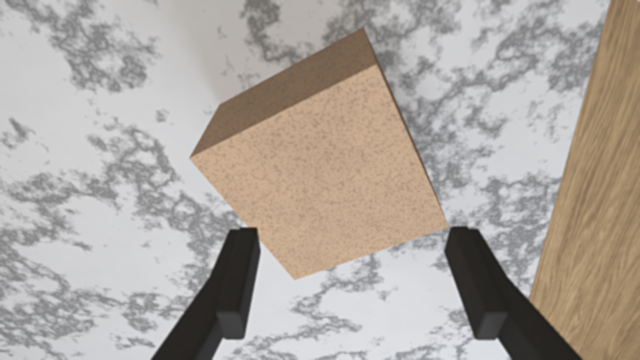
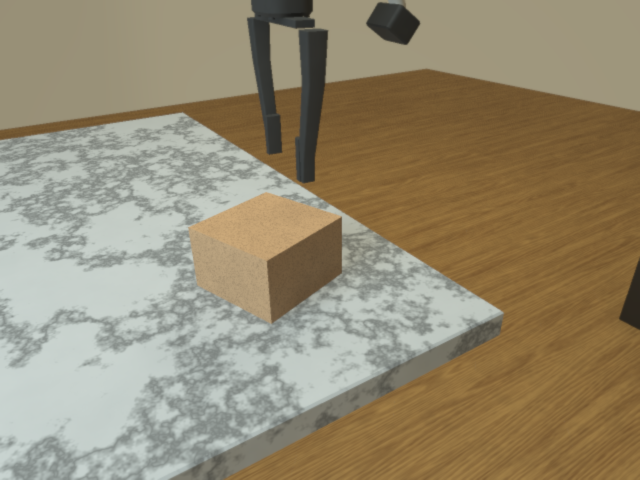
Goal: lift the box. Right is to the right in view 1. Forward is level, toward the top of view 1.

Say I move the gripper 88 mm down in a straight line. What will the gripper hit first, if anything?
The box
